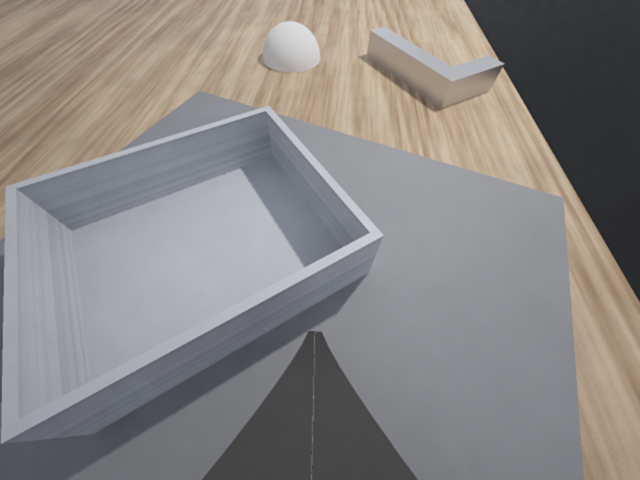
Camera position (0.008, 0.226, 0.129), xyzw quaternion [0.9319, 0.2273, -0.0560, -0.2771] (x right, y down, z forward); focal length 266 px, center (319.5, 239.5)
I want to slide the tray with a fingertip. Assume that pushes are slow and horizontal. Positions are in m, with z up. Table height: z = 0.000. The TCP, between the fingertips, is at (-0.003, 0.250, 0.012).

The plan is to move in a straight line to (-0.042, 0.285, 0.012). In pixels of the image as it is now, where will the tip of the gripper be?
(280, 240)

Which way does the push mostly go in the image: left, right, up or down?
up

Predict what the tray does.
It slides, and turns counterclockwise by about 20° (seen from above).

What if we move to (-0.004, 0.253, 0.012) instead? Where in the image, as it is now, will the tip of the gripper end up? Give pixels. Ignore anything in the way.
(316, 331)
